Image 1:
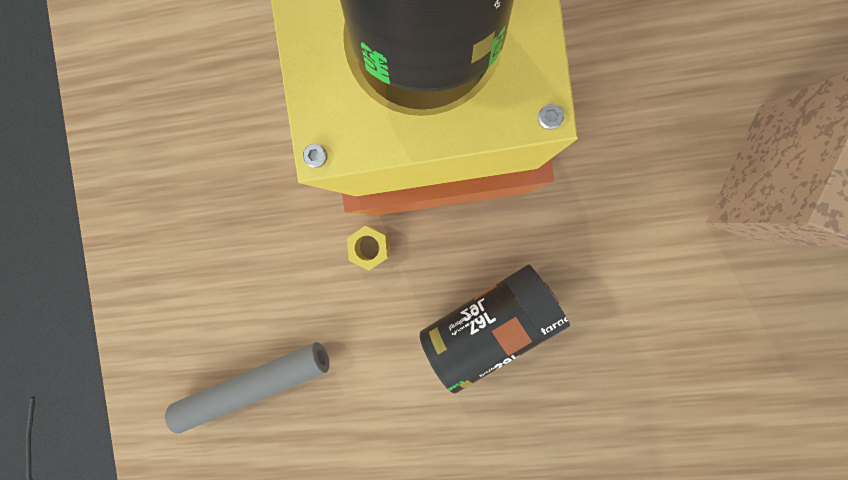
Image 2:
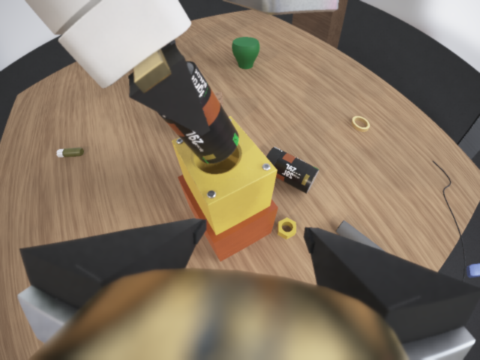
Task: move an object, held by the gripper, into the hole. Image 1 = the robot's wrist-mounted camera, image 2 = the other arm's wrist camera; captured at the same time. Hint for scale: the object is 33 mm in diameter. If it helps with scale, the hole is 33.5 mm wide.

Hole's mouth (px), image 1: (423, 32)
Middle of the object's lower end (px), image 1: (427, 27)
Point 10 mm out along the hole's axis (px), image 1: (418, 10)
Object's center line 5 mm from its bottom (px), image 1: (427, 6)
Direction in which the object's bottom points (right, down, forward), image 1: [0.02, 0.31, 0.95]
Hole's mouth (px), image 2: (216, 153)
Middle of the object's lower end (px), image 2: (217, 143)
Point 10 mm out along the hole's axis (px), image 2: (214, 144)
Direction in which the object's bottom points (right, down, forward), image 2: [0.36, 0.48, 0.80]
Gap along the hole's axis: 7.6 mm
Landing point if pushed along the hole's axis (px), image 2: (218, 151)
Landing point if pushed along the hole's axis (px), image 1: (430, 42)

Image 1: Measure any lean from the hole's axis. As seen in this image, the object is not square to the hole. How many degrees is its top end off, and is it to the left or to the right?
9 degrees, to the right

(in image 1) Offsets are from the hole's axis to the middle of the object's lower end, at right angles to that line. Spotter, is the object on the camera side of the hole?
Yes

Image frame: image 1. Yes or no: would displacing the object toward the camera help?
No

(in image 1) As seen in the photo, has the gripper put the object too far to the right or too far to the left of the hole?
It has put it too far to the right.

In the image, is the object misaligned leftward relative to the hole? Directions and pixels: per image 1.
No

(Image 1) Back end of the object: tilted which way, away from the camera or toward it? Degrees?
Away from the camera, 19°

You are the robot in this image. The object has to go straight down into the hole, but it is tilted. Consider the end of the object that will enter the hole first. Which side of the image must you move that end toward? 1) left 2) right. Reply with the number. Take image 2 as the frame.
1

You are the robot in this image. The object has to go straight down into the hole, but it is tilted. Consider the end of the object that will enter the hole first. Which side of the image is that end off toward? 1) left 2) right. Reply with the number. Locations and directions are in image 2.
2

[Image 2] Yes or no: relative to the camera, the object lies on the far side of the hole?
Yes

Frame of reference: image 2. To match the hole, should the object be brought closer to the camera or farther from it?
Closer
